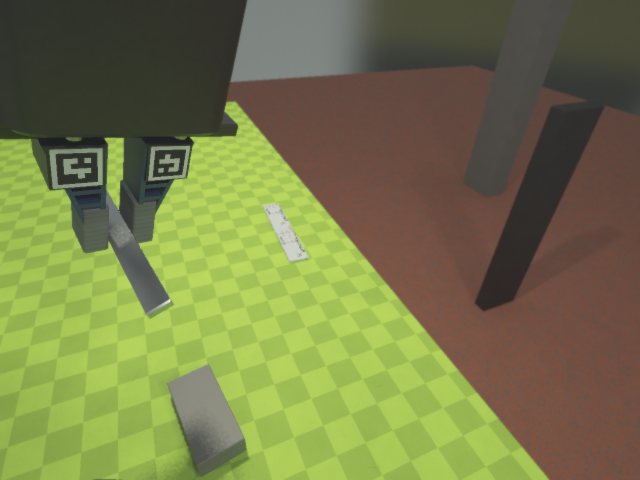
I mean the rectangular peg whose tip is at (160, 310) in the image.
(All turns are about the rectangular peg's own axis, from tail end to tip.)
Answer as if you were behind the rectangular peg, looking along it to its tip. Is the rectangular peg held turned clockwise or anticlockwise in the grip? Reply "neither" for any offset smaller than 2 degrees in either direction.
Clockwise
